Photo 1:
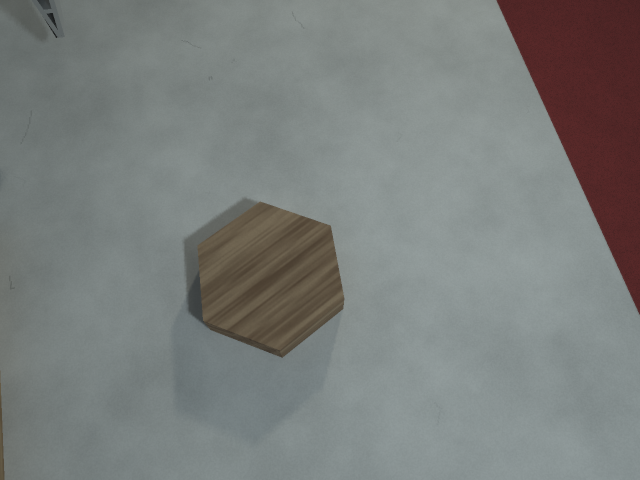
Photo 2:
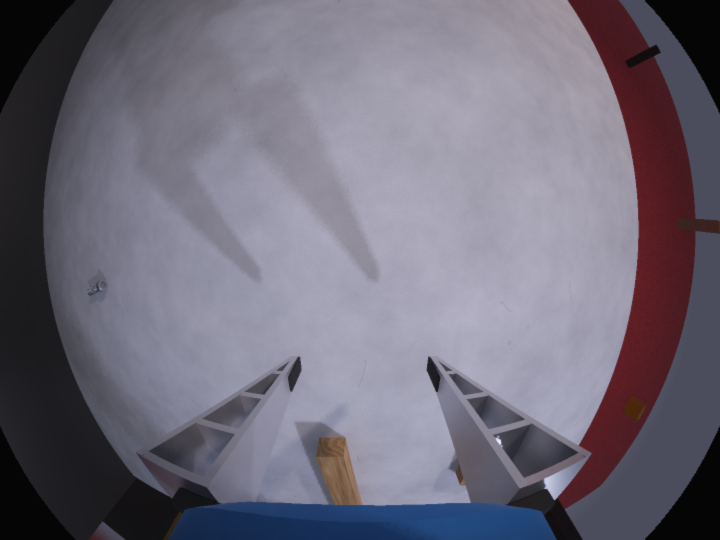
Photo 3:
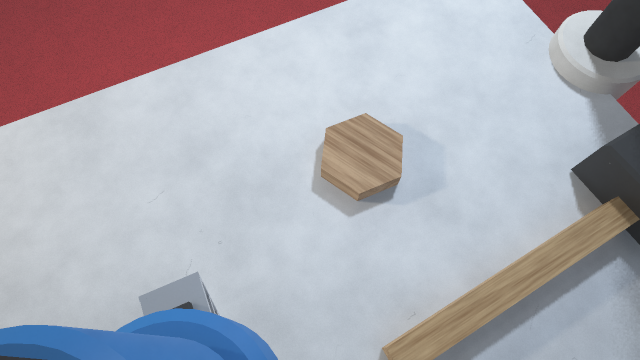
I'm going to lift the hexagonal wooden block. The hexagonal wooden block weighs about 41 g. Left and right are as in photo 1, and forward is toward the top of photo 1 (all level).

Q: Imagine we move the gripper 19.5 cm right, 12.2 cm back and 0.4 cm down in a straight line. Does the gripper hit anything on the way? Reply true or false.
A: false
